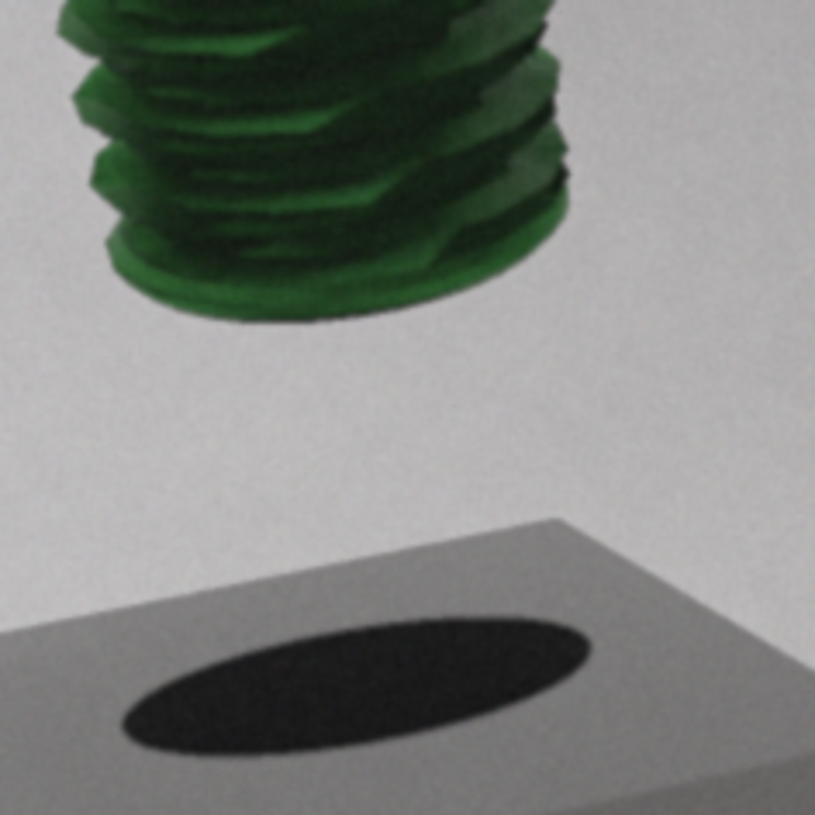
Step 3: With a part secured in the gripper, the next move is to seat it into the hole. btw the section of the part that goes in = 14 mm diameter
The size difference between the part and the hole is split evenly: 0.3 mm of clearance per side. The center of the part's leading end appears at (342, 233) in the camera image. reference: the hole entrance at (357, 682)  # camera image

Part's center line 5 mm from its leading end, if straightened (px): (312, 58)
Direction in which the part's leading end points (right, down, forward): [0.10, 0.83, 0.55]
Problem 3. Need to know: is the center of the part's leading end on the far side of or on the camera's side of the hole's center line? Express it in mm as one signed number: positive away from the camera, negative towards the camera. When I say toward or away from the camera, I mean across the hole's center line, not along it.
0.4
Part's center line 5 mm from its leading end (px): (316, 66)
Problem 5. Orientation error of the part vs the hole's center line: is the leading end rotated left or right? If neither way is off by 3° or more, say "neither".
neither
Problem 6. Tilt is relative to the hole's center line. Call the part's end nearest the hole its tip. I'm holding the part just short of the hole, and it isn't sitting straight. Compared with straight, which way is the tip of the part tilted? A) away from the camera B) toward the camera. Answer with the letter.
A
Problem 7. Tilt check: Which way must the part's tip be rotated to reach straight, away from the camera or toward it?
The tip must be rotated 16° toward the camera.
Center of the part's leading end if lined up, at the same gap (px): (278, 245)
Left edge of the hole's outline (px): (121, 722)
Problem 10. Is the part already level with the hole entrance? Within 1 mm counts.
No
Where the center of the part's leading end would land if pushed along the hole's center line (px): (417, 668)
